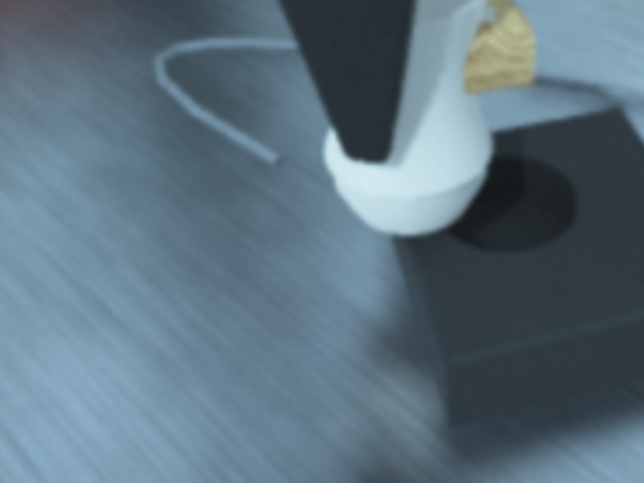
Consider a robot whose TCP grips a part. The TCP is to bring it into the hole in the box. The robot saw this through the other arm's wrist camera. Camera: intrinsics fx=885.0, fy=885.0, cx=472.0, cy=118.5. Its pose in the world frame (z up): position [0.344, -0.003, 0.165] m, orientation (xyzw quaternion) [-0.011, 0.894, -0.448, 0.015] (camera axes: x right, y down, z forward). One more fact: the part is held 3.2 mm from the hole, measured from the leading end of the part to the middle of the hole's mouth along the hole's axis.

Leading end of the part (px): (411, 196)
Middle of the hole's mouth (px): (505, 200)
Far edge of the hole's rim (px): (501, 155)
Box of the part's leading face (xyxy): [354, 163, 468, 233]
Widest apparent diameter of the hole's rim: 145 px
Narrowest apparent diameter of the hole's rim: 97 px
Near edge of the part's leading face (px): (410, 234)
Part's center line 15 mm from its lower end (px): (407, 132)
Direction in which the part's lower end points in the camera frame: [0.01, 0.84, 0.55]
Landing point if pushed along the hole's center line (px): (412, 209)
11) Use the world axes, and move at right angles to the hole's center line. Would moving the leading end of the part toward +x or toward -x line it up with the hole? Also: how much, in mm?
18.2 mm -x
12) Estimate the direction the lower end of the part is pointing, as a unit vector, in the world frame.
[0.00, 0.06, -1.00]
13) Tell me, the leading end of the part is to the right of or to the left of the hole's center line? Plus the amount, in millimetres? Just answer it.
18.3 mm left
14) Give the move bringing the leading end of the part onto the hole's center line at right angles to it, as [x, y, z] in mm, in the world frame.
[-18.2, -2.7, 0.0]
